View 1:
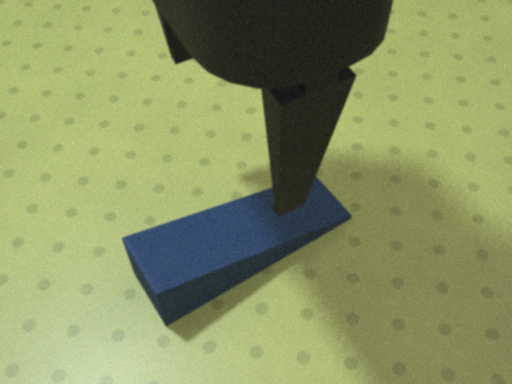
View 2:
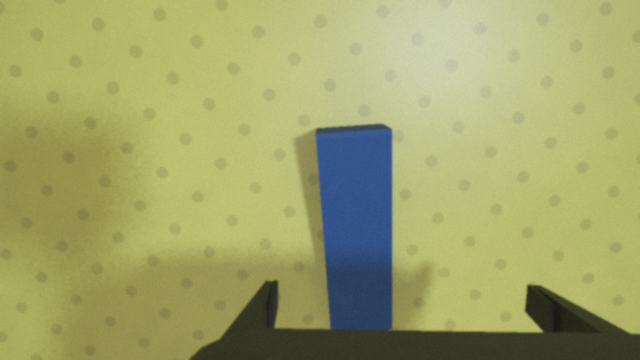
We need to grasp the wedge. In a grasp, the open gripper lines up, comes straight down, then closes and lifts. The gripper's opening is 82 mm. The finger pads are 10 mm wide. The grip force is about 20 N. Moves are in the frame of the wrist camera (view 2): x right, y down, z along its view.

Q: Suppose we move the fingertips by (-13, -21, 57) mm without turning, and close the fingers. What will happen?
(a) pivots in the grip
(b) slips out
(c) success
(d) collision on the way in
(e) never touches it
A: c

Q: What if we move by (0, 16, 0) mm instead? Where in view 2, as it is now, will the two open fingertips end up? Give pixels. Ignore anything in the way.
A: (278, 341) and (525, 344)

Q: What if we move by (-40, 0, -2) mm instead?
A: (154, 295) and (405, 299)
